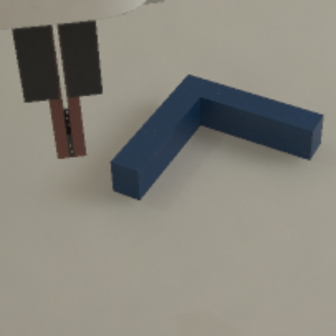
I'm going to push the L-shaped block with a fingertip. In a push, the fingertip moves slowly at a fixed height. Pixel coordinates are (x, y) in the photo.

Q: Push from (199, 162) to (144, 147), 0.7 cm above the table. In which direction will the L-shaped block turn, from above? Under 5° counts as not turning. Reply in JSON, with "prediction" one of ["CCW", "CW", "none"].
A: {"prediction": "CW"}
